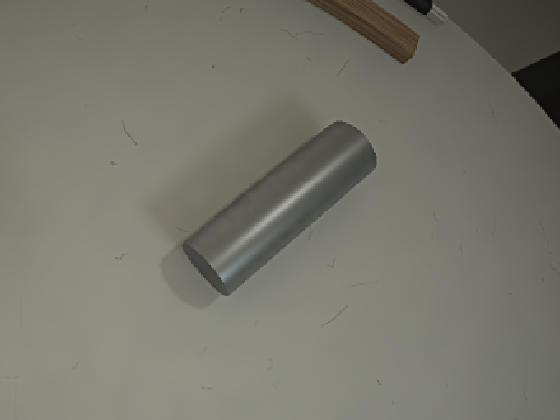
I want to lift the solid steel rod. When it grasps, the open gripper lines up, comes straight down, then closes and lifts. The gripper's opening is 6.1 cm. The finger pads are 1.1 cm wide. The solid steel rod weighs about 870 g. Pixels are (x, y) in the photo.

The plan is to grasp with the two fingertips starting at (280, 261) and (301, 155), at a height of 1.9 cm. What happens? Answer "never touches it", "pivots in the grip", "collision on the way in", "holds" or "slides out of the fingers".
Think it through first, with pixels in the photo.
Way in: a finger hits the solid steel rod at (319, 151).
Answer: collision on the way in
